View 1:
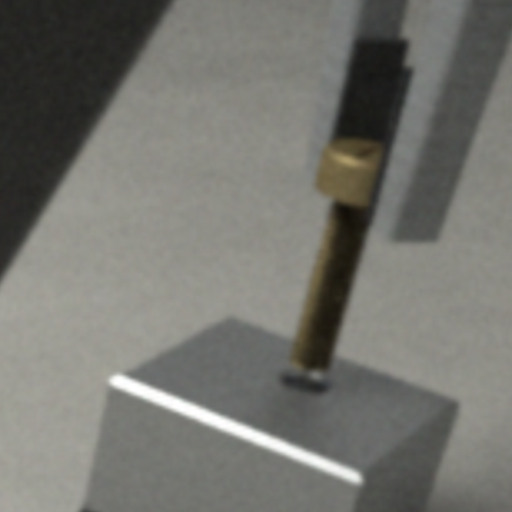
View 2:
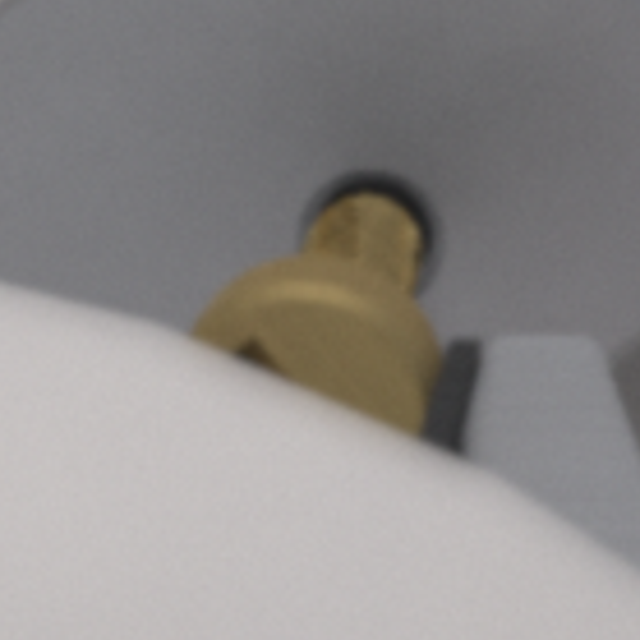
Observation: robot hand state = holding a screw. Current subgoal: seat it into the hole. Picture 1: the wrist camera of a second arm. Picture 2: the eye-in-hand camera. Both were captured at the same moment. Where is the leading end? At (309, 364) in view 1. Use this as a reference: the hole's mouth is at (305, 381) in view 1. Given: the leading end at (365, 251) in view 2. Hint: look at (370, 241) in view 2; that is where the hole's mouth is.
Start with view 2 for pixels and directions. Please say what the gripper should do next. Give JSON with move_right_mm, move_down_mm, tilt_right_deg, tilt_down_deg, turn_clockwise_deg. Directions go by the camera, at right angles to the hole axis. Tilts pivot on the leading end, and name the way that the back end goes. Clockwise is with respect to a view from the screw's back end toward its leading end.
{"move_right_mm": 0.0, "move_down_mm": 0.2, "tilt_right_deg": -1, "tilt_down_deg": 0, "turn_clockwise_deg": 0}

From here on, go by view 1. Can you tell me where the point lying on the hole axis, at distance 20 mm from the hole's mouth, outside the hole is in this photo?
(333, 281)

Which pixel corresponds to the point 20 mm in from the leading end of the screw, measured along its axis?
(337, 262)

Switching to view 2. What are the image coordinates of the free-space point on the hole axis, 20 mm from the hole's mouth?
(339, 314)

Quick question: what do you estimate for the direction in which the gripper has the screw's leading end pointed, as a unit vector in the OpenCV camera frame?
[-0.01, -0.20, 0.98]

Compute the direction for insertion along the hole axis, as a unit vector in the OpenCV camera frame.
[0.00, -0.20, 0.98]

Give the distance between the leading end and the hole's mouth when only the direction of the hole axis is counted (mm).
3.5

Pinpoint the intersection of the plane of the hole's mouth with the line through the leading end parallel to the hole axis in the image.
(370, 239)

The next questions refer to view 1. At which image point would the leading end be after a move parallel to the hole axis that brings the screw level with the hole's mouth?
(304, 381)
